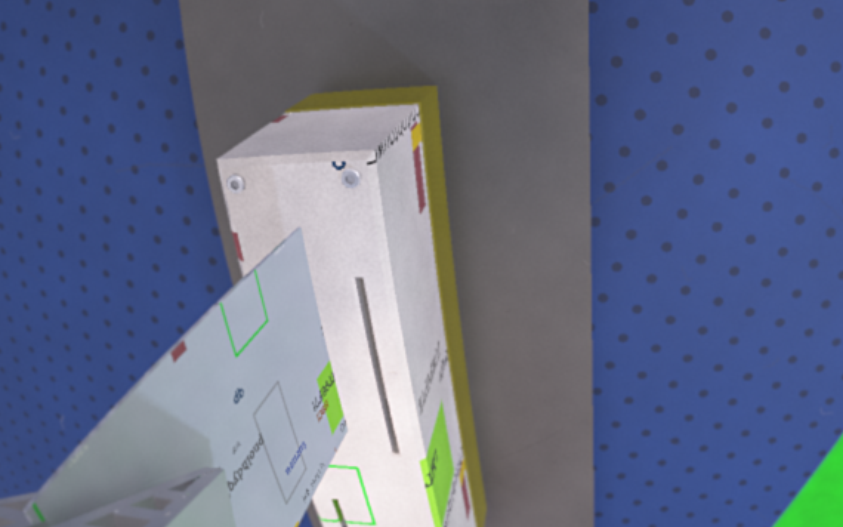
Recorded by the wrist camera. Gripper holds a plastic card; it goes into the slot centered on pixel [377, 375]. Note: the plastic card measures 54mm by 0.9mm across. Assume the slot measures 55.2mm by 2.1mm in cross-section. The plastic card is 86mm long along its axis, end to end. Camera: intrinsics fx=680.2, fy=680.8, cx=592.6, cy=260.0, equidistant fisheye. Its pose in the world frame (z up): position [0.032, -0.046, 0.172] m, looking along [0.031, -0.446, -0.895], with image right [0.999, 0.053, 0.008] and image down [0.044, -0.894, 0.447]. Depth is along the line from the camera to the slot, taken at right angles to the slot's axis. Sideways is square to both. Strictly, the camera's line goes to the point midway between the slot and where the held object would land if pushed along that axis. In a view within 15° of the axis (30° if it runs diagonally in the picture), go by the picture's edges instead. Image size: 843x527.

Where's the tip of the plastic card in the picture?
(323, 337)
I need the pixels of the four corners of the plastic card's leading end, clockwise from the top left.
(299, 233), (302, 232), (347, 425), (344, 425)
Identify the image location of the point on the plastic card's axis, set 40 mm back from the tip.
(243, 449)
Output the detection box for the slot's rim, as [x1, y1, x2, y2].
[354, 280, 399, 454]
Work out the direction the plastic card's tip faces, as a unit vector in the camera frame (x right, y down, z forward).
[0.06, -0.43, 0.90]
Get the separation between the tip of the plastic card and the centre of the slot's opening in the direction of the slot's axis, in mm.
12.3 mm
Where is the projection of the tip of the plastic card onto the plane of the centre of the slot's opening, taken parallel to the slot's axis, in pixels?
(339, 309)
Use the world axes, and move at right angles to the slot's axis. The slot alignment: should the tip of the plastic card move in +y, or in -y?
-y
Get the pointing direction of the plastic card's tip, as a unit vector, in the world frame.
[0.07, -0.02, -1.00]
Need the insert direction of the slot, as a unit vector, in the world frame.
[0.00, 0.00, -1.00]
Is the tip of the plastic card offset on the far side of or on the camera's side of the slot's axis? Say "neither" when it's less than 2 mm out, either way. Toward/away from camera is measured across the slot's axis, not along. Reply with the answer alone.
Camera's side
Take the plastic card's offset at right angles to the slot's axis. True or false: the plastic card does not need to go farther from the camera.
False
